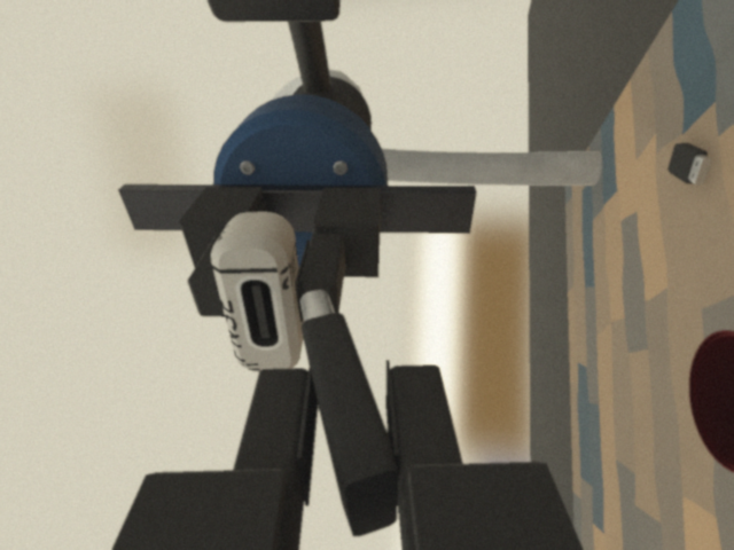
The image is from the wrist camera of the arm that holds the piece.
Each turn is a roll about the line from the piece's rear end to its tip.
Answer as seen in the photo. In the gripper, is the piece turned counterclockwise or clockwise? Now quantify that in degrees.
2° counterclockwise
